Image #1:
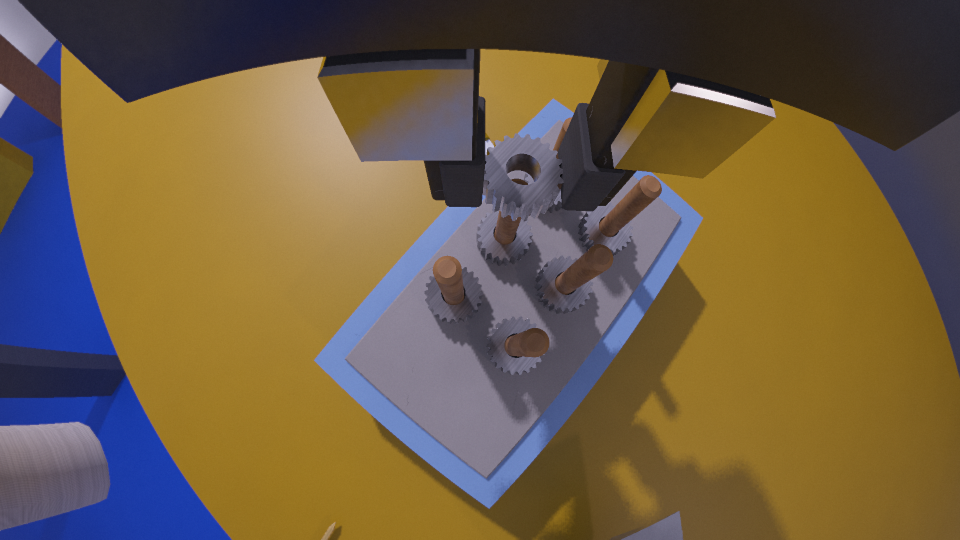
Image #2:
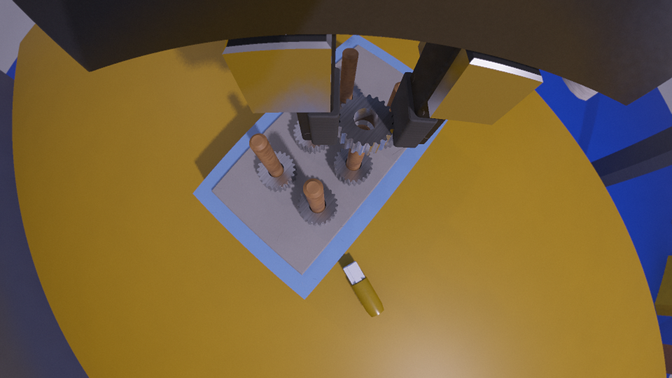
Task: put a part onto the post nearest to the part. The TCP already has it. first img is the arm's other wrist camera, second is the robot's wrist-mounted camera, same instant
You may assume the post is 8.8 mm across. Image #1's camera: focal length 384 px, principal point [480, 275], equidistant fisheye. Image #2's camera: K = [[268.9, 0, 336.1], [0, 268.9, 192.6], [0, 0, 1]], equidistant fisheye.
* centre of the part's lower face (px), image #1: [518, 184]
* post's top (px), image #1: [517, 188]
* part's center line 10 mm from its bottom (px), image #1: [522, 170]
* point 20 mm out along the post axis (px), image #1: [526, 158]
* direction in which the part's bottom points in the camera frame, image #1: [-0.03, 0.20, 0.98]
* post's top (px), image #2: [362, 131]
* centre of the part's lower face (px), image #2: [363, 130]
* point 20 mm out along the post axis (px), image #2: [368, 110]
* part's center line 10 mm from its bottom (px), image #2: [366, 119]
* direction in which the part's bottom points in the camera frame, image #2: [-0.03, 0.20, 0.98]
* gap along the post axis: 0.002 m
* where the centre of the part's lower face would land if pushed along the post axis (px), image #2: [362, 132]
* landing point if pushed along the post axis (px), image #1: [517, 187]
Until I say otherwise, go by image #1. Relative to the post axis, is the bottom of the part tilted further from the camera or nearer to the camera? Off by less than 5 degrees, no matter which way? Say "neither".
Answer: neither
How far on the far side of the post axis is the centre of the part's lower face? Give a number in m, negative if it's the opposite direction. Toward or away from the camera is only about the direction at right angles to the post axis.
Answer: 0.000
